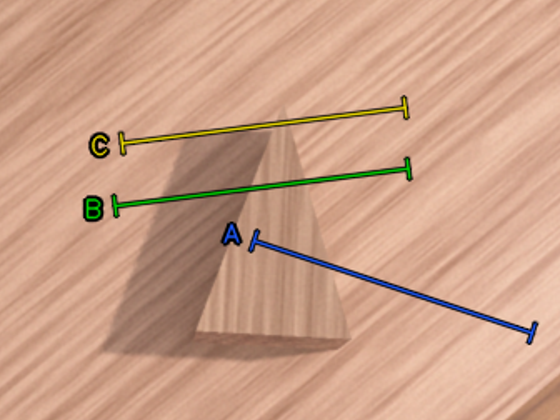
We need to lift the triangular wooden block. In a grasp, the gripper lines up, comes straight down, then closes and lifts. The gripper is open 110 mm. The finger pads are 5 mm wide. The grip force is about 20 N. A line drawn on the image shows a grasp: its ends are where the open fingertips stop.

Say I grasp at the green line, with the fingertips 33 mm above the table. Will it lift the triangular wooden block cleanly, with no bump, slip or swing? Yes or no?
Yes
